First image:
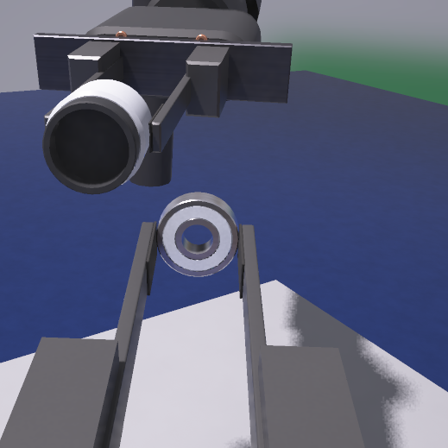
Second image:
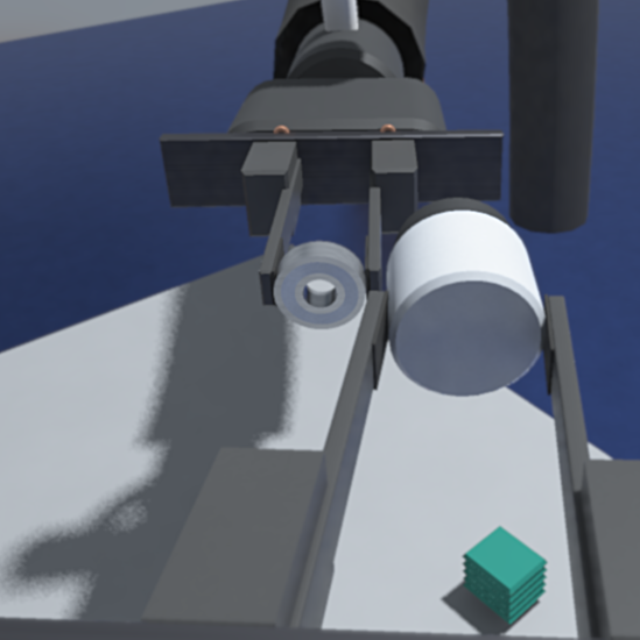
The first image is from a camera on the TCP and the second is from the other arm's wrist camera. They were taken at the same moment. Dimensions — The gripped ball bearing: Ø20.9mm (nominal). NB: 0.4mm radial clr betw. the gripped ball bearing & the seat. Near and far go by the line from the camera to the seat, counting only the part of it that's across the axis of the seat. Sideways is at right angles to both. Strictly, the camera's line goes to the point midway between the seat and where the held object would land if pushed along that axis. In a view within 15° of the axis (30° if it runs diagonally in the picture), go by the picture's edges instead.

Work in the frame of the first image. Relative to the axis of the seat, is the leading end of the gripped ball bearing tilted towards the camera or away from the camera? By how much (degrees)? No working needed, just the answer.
Away, 1°

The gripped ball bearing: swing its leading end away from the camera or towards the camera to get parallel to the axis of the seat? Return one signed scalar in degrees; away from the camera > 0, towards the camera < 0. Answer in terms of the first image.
-1

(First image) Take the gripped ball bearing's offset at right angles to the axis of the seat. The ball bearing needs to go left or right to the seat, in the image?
Left

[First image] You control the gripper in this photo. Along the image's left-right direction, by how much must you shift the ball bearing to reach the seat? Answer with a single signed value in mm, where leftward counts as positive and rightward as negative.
+34.2 mm

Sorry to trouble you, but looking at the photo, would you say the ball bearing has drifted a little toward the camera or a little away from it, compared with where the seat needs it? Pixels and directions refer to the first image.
away

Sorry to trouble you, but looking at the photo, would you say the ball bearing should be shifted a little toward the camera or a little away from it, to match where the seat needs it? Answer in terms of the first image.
toward

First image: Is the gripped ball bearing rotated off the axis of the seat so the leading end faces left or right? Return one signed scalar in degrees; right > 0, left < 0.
1

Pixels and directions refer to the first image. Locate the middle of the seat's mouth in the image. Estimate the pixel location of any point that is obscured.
(89, 149)

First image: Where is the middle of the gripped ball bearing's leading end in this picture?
(198, 230)

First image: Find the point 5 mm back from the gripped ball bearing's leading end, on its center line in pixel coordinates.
(197, 237)

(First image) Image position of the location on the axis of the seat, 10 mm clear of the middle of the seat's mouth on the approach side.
(81, 159)

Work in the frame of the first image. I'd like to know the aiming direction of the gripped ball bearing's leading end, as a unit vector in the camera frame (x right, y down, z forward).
[0.05, -0.38, 0.93]

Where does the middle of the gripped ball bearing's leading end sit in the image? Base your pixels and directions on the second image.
(319, 294)

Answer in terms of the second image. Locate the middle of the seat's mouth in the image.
(454, 251)

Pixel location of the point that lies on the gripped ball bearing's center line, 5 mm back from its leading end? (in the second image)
(321, 281)

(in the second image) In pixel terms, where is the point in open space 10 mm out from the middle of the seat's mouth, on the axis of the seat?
(451, 227)

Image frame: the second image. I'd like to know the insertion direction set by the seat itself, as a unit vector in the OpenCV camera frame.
[0.09, 0.57, -0.81]

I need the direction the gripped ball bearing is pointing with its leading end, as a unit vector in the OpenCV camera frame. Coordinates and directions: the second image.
[0.08, 0.59, -0.80]

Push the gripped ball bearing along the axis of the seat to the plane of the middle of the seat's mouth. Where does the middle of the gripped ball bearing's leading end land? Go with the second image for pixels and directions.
(317, 324)

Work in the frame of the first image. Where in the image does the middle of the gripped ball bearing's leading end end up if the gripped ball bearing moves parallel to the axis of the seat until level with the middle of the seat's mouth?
(199, 214)

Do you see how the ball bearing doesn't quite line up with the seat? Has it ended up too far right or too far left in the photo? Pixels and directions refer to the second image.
It's ended up too far left.
